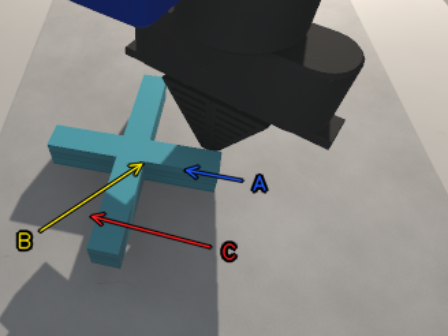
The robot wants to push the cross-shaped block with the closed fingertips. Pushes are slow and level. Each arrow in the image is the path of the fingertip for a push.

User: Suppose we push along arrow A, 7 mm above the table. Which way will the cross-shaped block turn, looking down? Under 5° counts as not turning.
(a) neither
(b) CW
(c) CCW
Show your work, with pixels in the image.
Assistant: The push goes from (241, 180) to (186, 170).
In the image, it goes mostly left.
The center of mass is at (134, 158).
The push's line passes through the center of mass.
Pushing left, through the center of mass, slides it with almost no turn.
Answer: a
